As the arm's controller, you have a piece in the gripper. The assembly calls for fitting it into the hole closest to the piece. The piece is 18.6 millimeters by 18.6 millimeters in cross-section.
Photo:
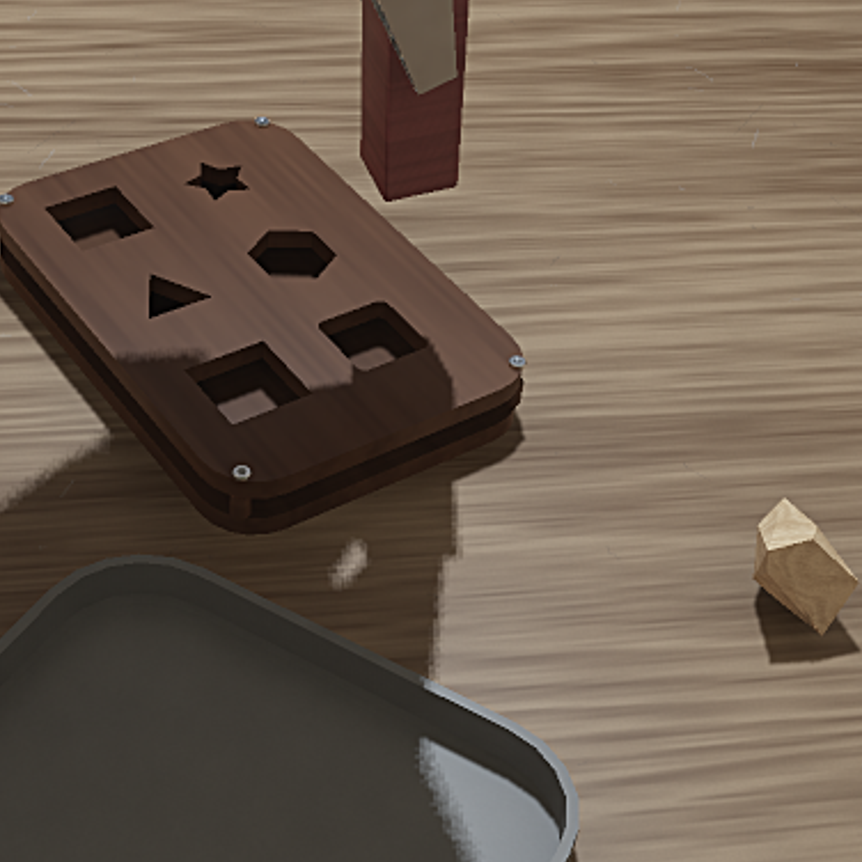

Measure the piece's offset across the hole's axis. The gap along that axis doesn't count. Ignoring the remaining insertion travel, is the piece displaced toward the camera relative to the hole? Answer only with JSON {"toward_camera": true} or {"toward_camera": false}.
{"toward_camera": false}
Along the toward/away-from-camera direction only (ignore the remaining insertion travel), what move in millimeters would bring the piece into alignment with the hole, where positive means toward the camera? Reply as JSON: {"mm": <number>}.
{"mm": 8.0}
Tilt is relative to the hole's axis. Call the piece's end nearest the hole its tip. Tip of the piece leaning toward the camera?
No
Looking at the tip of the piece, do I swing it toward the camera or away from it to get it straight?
Toward
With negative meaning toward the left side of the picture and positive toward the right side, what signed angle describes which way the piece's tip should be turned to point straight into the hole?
-3°
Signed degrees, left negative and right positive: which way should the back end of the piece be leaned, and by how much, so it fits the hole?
+3°
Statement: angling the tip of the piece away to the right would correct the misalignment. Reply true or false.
false
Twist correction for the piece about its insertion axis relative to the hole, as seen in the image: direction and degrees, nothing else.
counterclockwise 15°
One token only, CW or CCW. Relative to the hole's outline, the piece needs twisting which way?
CCW
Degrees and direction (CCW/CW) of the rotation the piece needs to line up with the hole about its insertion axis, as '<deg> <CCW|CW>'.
15 CCW
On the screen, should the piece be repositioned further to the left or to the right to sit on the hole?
It should be repositioned further to the left.
